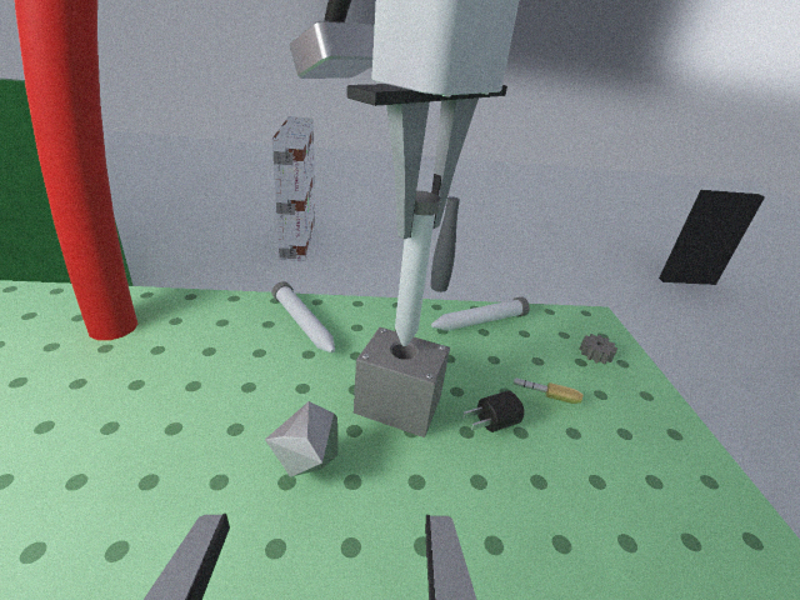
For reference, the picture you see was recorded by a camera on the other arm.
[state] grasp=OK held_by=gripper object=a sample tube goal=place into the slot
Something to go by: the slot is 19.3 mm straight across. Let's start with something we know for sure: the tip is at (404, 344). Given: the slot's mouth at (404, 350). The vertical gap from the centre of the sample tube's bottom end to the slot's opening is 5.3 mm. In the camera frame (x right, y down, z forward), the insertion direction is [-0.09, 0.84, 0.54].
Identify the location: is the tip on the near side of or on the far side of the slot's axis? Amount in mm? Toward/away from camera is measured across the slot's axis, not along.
far side, 0.3 mm

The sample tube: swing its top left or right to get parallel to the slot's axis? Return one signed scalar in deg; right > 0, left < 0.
0
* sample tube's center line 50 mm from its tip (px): (411, 289)
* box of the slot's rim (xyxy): [391, 342, 416, 358]
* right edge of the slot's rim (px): (416, 351)
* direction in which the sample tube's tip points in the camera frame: [-0.09, 0.84, 0.54]
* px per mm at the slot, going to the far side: 0.8
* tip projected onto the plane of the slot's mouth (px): (403, 349)
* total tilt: 0°
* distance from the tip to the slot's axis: 0.3 mm
